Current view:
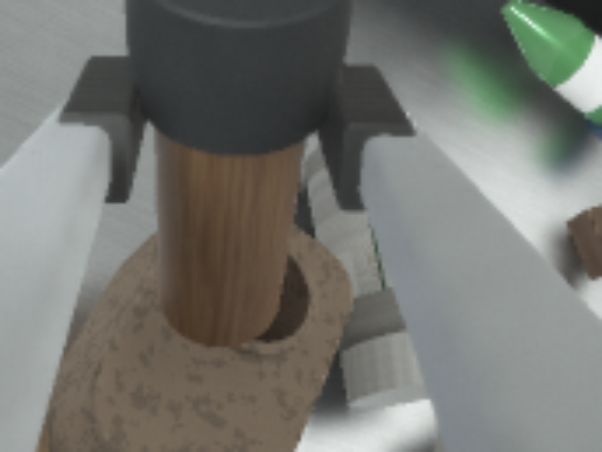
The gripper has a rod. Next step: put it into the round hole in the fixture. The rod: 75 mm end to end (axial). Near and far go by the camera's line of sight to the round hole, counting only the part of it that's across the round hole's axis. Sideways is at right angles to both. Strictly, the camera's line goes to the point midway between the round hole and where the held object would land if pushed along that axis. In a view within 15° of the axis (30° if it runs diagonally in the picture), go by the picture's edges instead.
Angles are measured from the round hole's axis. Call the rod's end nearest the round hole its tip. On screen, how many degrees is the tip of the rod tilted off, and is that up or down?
23°, down
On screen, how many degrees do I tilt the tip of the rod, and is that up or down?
23°, up
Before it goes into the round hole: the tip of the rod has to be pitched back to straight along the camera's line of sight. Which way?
Toward the lens
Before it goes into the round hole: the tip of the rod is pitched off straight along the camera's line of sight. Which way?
Away from the lens
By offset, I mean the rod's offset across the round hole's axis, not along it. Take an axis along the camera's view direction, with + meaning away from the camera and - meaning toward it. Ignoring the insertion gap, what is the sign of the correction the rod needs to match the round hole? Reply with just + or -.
+
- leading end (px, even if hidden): x=219, y=300
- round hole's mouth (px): x=261, y=288
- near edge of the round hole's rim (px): x=222, y=315
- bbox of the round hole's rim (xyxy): [210, 236, 309, 342]
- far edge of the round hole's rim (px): x=297, y=263
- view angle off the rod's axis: 31°
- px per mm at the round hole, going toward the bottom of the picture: 5.4
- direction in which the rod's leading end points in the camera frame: [0.00, 0.68, 0.73]
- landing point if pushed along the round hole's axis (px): x=200, y=312
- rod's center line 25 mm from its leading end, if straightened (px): x=295, y=246
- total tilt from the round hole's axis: 27°
